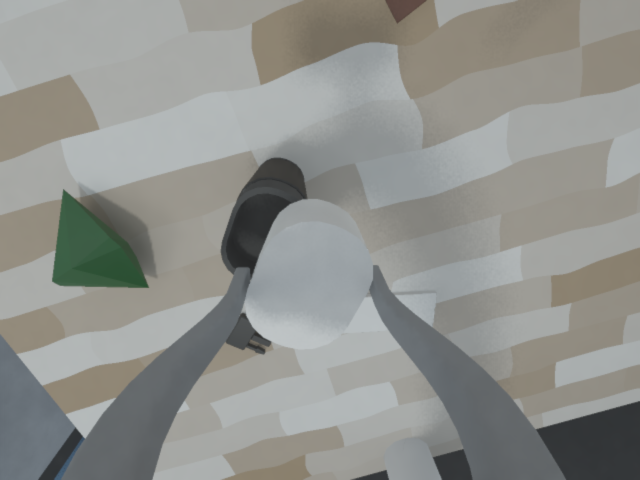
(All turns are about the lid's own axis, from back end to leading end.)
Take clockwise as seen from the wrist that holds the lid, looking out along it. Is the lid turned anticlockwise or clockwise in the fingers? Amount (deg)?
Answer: 24 degrees clockwise
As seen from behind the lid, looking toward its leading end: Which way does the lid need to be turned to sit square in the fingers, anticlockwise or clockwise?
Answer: Anticlockwise
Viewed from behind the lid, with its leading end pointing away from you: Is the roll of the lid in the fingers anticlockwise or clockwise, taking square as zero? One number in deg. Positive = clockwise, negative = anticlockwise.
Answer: 24
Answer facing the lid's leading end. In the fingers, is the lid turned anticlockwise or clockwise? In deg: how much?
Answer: 24 degrees anticlockwise
